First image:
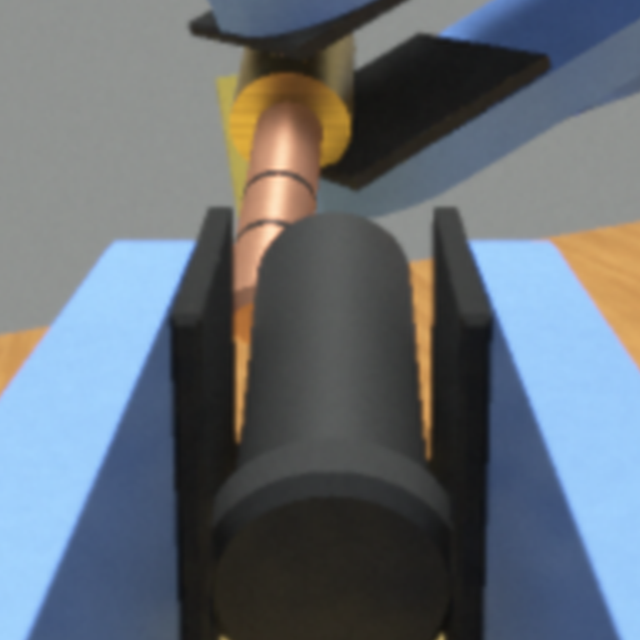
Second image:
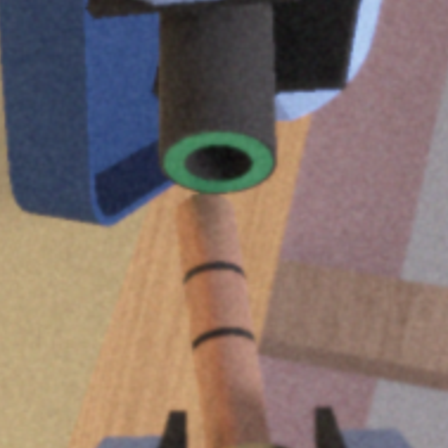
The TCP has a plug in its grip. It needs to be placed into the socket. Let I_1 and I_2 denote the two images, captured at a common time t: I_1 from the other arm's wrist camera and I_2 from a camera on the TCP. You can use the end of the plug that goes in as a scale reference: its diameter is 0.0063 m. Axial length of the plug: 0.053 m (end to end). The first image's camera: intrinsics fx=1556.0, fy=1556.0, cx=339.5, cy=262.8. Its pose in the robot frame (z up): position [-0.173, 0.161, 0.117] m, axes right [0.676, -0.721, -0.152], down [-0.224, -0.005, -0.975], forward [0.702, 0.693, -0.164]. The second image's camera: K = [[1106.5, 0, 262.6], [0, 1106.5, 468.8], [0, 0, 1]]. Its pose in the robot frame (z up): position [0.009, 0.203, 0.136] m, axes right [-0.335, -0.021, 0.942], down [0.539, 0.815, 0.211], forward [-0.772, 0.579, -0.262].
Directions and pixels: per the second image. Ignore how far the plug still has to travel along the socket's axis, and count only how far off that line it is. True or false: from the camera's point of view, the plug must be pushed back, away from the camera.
False
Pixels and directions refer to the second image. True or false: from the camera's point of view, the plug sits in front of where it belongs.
False
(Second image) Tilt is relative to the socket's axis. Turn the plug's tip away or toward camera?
toward
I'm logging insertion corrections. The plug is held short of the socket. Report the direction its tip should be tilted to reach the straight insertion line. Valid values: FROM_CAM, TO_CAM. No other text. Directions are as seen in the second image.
TO_CAM
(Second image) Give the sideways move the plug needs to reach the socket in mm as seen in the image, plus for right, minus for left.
+2 mm
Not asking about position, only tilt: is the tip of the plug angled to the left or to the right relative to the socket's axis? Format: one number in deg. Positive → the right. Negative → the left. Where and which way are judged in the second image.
-6
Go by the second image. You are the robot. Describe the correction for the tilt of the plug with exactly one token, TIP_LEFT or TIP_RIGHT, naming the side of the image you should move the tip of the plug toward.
TIP_RIGHT
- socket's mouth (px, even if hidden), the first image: (333, 282)
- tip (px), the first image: (262, 324)
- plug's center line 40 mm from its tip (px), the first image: (296, 75)
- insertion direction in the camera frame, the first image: [0.00, 0.46, -0.89]
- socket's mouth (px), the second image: (218, 163)
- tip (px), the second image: (202, 205)
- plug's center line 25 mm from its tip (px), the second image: (234, 420)
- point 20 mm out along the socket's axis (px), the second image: (222, 349)
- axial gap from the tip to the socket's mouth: 1 mm
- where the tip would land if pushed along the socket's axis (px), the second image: (202, 198)
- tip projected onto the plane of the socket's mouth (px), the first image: (262, 329)
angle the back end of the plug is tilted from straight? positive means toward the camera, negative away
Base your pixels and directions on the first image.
+8°
